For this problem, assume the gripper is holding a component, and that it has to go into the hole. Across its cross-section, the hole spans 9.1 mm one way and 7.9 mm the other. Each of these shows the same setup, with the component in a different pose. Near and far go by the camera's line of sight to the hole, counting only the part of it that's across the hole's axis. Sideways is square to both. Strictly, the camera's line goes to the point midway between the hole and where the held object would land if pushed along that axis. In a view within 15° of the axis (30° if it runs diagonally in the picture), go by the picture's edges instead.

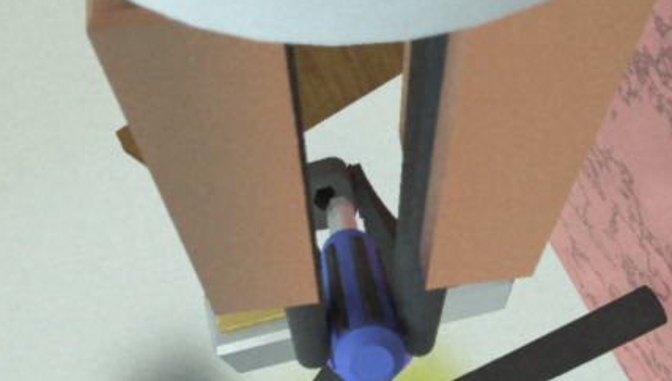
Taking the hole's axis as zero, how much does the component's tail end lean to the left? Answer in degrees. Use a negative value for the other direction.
0
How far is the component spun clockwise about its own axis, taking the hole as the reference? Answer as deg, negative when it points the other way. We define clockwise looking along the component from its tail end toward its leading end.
1
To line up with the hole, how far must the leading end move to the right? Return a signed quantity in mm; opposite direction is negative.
-3.5
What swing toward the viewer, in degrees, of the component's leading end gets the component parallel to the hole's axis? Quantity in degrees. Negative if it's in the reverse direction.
3
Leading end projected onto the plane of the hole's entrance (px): [337, 198]
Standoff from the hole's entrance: 7.7 mm

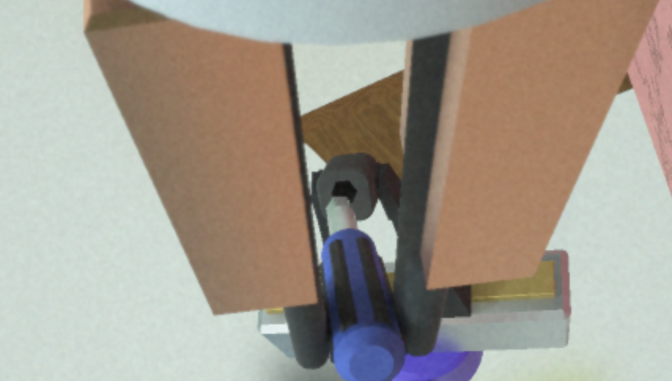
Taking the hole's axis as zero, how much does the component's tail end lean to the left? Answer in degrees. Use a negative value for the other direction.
-13
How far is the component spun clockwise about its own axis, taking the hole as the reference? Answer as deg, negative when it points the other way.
12
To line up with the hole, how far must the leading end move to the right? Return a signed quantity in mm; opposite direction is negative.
-0.9
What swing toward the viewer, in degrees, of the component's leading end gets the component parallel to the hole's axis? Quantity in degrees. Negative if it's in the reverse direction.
9
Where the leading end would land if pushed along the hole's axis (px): [345, 196]
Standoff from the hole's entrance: 10.2 mm

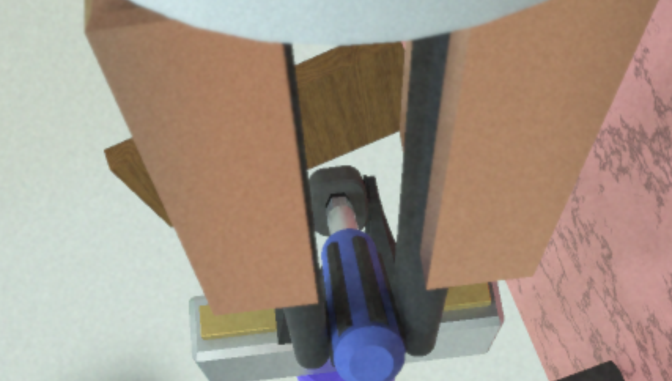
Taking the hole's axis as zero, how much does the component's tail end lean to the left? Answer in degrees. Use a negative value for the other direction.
0
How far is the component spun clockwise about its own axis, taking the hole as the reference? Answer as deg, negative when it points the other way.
0
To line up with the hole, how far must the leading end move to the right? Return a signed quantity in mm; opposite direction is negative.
0.0
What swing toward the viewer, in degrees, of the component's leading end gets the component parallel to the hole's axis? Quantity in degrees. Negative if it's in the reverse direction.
0
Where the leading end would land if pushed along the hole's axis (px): [338, 204]
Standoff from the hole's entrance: 2.9 mm

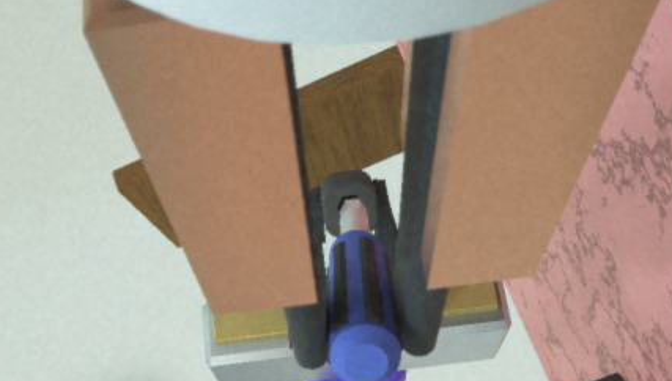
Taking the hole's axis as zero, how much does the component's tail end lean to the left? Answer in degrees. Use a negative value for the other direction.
3
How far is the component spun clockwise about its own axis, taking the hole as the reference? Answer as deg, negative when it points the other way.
0
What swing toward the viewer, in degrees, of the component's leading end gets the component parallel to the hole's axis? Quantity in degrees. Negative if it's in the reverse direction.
0
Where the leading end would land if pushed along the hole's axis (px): [350, 199]
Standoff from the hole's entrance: 11.5 mm

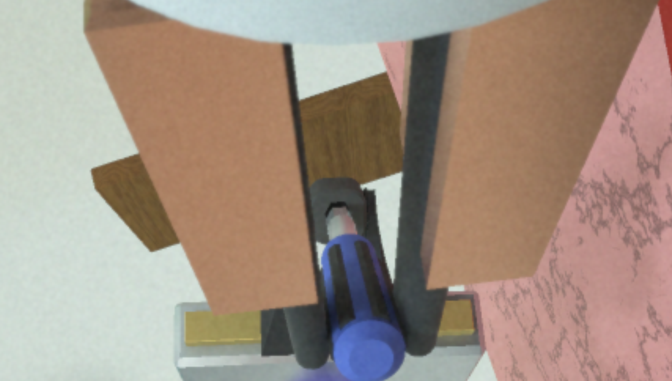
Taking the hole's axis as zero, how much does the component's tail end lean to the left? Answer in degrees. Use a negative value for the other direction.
0
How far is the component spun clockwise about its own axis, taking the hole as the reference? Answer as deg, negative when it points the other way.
0
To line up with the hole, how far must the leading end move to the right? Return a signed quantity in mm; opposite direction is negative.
0.0
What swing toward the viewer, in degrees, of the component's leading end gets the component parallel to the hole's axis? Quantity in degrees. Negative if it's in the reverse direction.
0
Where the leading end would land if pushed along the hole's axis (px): [338, 213]
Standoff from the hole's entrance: 4.9 mm

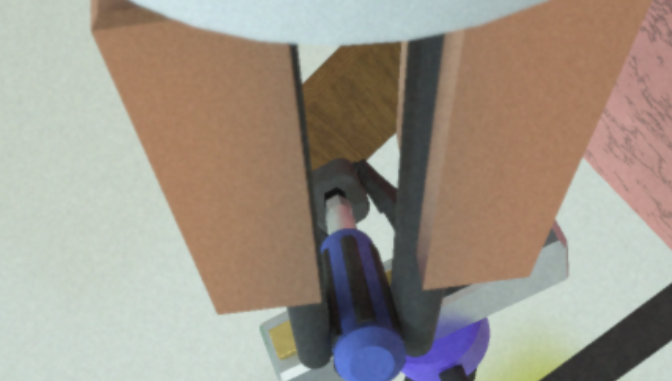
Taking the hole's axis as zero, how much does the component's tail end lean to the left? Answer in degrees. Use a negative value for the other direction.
0
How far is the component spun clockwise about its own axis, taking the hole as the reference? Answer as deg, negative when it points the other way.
0
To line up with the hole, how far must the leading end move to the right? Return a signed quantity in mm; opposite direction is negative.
0.0
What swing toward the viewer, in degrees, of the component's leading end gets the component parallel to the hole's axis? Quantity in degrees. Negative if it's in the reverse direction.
0
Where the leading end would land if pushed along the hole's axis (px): [336, 200]
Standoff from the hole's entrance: 6.4 mm

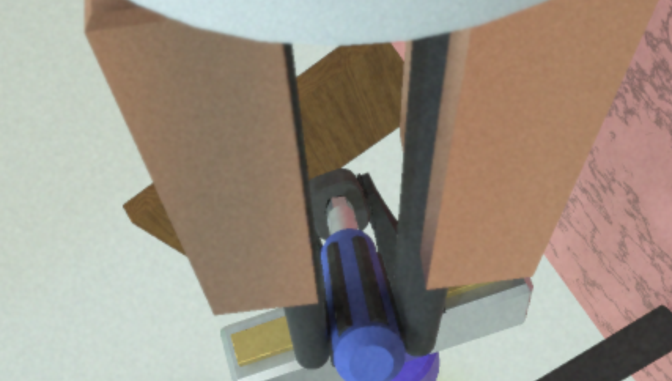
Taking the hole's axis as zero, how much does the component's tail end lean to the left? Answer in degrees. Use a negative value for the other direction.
3
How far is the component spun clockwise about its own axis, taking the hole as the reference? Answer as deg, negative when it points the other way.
12
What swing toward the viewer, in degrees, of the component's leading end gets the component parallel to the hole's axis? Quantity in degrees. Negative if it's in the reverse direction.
-1
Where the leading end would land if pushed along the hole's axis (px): [337, 203]
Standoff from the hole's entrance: 4.9 mm

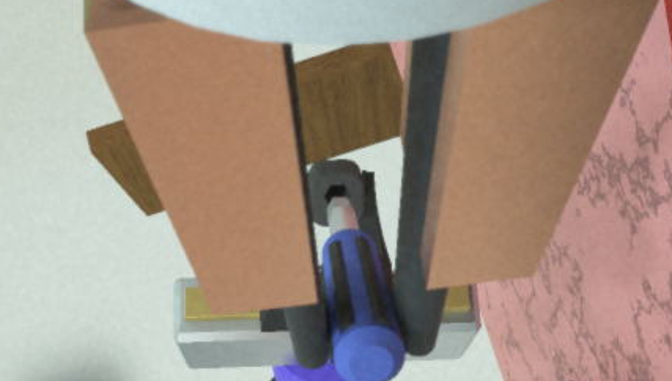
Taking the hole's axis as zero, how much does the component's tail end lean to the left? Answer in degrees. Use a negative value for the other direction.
0
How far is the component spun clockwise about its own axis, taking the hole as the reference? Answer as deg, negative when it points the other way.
0
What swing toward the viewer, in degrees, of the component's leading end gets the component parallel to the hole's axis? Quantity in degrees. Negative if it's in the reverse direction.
0
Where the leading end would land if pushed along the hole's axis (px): [337, 196]
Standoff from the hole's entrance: 11.2 mm
